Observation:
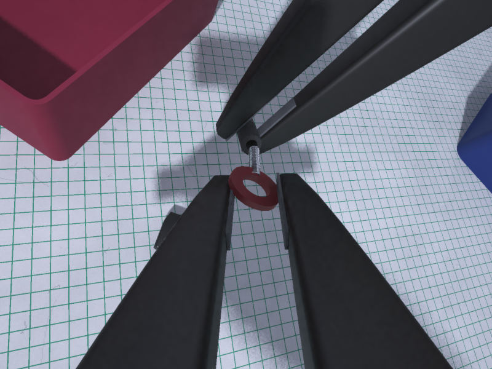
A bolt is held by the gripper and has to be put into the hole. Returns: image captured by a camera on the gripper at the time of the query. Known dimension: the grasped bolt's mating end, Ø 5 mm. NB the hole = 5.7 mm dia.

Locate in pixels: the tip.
(254, 150)

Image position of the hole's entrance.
(251, 144)

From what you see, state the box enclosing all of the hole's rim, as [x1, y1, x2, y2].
[245, 139, 257, 149]

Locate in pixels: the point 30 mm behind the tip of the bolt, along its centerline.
(254, 192)

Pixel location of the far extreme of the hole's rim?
(253, 149)

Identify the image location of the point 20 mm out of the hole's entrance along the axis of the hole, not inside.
(259, 168)

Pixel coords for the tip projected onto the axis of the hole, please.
(255, 157)

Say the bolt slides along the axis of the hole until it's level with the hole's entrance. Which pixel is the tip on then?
(249, 137)

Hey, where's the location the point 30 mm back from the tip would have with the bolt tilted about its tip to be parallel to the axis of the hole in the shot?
(268, 191)

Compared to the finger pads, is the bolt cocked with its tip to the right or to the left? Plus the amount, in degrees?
0°

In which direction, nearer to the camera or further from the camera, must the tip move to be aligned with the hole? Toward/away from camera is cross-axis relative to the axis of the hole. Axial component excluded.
further

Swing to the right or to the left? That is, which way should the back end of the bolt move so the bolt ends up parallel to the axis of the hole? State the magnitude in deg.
right, 10°

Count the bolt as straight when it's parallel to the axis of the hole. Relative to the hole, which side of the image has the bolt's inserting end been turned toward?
Right
